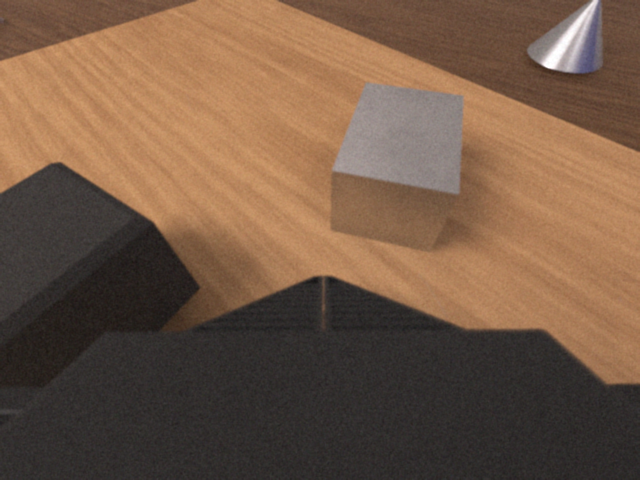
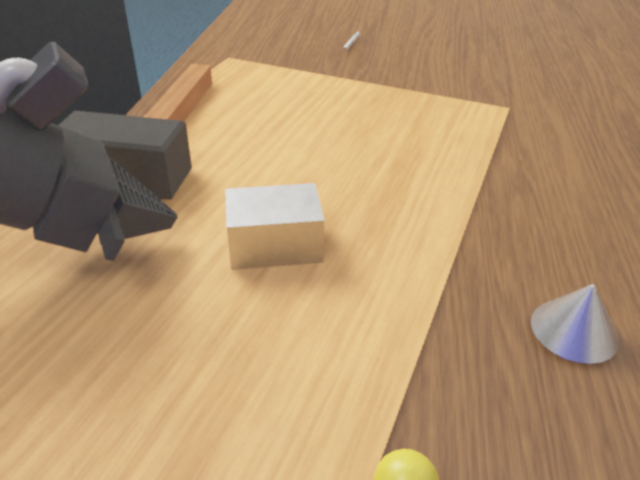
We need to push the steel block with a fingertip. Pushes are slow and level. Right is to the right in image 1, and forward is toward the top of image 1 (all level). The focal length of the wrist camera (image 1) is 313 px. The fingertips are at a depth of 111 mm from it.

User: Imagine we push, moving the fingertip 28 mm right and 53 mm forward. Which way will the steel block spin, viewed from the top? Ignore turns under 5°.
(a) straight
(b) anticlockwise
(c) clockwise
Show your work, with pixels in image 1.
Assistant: The push goes from [323, 289] to [383, 182].
In image 1, it goes mostly up.
The center of mass is at [396, 163].
The push's line passes through the center of mass.
Pushing up, through the center of mass, slides it with almost no turn.
Answer: a
